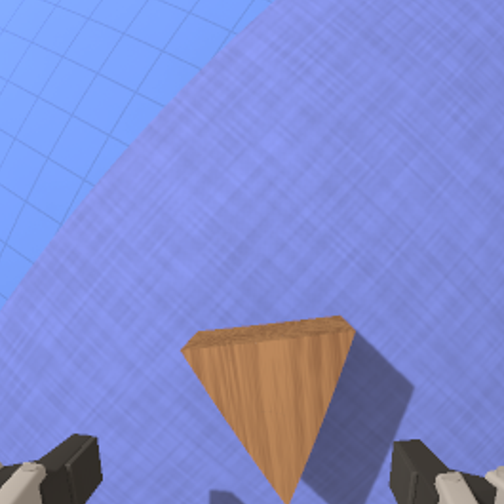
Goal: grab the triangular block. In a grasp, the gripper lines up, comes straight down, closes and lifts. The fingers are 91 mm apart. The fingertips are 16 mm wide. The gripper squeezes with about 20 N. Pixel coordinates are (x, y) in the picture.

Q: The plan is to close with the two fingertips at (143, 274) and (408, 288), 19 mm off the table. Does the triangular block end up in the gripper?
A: No
